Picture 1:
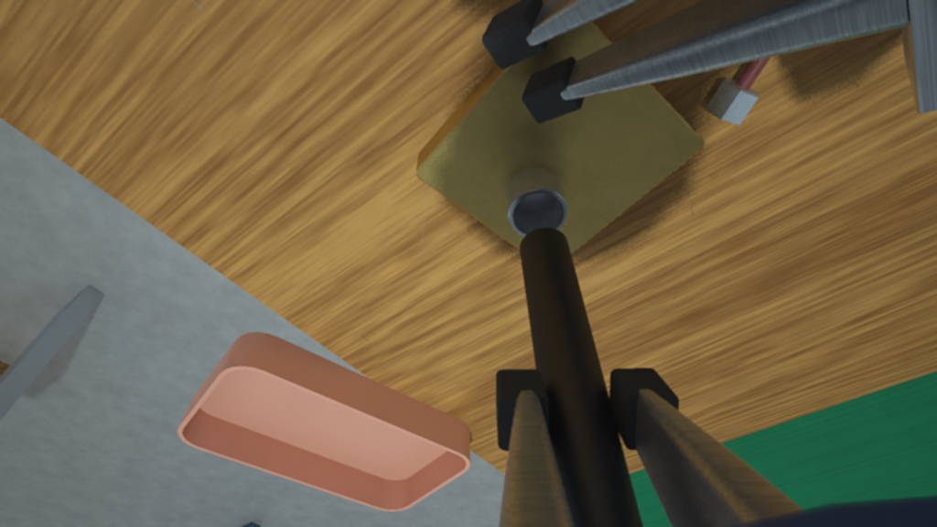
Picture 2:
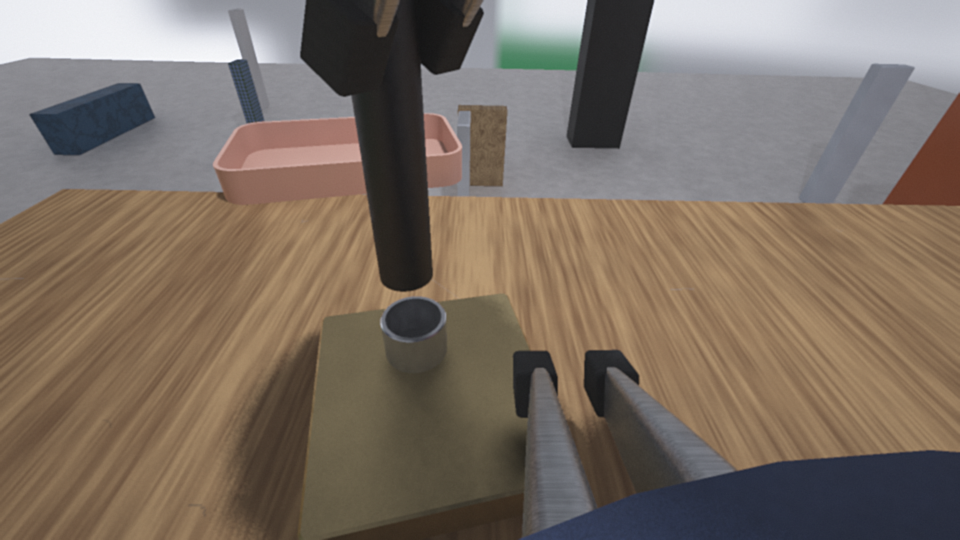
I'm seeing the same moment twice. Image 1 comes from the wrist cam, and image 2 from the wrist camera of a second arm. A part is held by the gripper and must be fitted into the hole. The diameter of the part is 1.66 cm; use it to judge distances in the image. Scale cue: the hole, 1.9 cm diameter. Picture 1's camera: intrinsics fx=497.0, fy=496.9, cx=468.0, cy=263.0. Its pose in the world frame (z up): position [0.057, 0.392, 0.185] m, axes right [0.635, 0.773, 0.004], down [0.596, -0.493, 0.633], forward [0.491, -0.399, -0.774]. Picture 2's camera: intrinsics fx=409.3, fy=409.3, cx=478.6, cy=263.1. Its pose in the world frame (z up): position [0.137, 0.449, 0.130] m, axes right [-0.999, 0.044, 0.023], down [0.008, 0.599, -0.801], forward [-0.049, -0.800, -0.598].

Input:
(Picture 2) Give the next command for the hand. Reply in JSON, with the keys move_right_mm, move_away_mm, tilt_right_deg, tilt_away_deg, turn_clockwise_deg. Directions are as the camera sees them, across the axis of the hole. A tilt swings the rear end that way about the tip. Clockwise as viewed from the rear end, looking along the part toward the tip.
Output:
{"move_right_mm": 0.8, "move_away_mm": -0.9, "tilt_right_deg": 0, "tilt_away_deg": 0, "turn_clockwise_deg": 0}
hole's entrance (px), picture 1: (538, 215)
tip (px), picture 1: (543, 247)
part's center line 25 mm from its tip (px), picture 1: (553, 297)
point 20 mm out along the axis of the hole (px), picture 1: (545, 248)
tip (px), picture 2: (406, 274)
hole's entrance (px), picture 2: (413, 317)
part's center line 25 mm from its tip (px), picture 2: (399, 204)
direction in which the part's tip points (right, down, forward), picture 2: [-0.02, 0.80, 0.60]
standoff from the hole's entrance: 0.0178 m
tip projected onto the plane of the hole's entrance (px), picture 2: (411, 315)
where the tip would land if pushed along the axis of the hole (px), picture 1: (537, 218)
